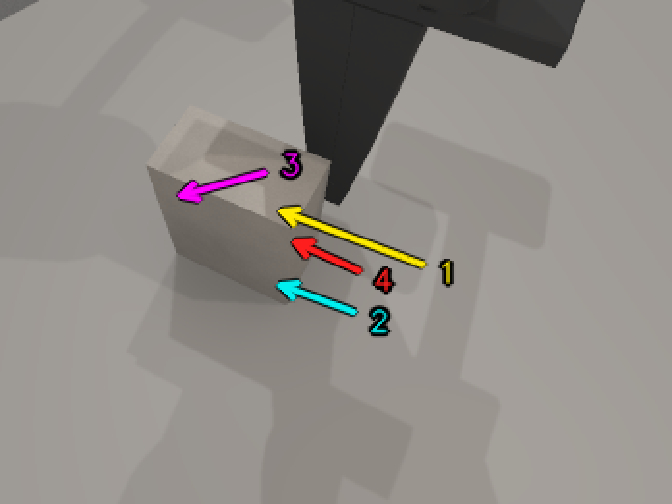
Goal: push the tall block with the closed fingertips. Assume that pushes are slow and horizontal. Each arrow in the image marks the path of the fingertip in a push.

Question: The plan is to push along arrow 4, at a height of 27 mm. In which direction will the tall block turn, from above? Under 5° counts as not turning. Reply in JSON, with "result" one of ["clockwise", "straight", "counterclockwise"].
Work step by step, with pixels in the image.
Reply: The push goes from (358, 270) to (295, 242).
In the image, it goes mostly left.
The center of mass is at (242, 213). Projected to the push's height, it's at (242, 218).
The push's line passes through the center of mass.
Pushing left, through the center of mass, slides it with almost no turn.
Answer: {"result": "straight"}
